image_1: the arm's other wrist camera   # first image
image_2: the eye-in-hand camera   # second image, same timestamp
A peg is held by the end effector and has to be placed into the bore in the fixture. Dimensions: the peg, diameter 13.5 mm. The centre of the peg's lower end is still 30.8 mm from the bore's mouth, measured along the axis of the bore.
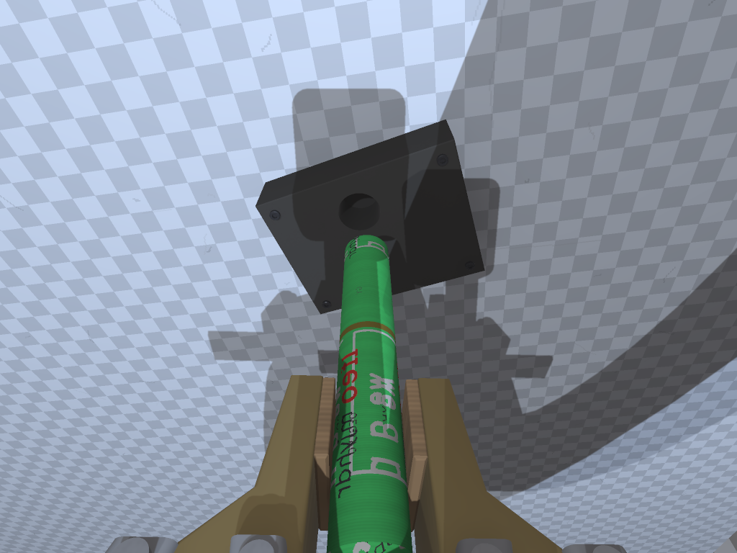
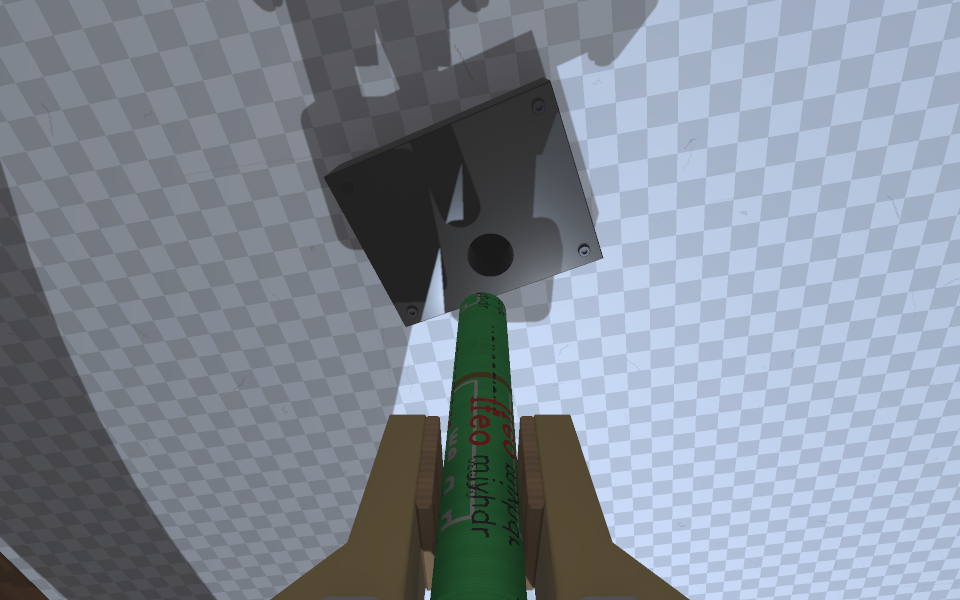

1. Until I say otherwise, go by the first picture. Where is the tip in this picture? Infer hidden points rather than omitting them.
(366, 250)

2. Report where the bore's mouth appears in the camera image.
(359, 212)

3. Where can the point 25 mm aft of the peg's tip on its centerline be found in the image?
(367, 304)

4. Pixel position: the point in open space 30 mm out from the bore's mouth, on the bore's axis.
(357, 260)

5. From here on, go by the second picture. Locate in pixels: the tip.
(482, 310)

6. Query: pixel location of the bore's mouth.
(490, 255)

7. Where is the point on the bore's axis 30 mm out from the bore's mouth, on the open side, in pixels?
(492, 295)

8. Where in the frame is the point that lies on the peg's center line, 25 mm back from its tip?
(482, 361)

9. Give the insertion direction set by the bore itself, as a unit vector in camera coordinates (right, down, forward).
[0.00, -0.47, 0.89]

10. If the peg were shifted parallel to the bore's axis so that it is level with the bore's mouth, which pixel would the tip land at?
(482, 267)

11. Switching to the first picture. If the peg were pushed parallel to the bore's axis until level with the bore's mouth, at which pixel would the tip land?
(366, 201)

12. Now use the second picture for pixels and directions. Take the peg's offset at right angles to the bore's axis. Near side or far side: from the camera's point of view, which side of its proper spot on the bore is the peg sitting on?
Far side

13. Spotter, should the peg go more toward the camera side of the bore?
Yes

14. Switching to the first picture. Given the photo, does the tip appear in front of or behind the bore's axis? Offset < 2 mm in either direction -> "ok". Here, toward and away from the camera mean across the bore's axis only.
In front

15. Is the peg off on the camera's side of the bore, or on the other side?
the camera's side

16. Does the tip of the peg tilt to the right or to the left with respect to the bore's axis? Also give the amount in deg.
0°
